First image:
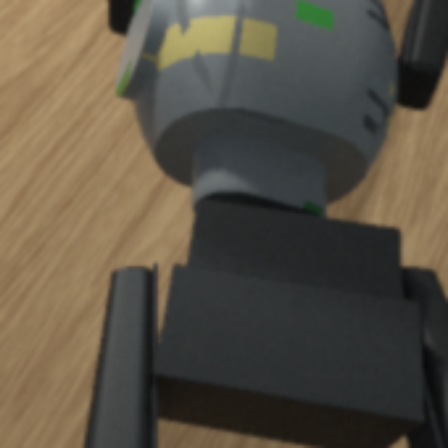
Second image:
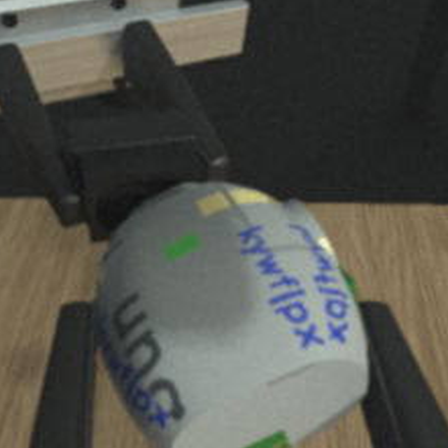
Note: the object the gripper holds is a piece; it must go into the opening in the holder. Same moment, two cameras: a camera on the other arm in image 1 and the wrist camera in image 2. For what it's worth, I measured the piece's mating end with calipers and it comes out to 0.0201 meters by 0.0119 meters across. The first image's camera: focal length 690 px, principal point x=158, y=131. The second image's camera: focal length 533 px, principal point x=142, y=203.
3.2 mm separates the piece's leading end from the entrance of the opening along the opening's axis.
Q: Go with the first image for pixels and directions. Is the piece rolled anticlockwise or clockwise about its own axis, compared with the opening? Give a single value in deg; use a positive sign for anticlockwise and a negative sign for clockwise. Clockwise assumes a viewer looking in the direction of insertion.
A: +21
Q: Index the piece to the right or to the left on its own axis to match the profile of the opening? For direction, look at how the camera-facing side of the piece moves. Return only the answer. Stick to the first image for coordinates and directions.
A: Left
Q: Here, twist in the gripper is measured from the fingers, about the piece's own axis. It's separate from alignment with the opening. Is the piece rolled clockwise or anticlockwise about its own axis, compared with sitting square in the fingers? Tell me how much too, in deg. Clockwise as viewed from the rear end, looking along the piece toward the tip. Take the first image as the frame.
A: 22 deg anticlockwise
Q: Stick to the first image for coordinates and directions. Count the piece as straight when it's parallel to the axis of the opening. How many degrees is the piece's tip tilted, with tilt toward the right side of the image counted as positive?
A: 4°
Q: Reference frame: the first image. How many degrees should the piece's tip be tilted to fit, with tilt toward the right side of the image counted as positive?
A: -4°
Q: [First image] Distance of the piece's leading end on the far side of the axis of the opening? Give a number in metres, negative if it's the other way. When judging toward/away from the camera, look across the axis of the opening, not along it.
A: -0.0007
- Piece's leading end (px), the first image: x=258, y=218
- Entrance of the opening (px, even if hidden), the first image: x=288, y=243
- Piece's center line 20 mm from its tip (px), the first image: x=260, y=108
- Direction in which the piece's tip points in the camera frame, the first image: [-0.10, 0.81, -0.57]
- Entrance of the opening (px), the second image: x=145, y=206
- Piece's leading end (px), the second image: x=167, y=211
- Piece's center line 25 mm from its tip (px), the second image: x=207, y=292
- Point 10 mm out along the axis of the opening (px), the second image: x=154, y=235
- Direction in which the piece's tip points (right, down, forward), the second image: [-0.27, -0.60, 0.75]
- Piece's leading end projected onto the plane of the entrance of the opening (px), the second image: x=164, y=202
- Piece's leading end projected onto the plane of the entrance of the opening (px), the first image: x=256, y=237
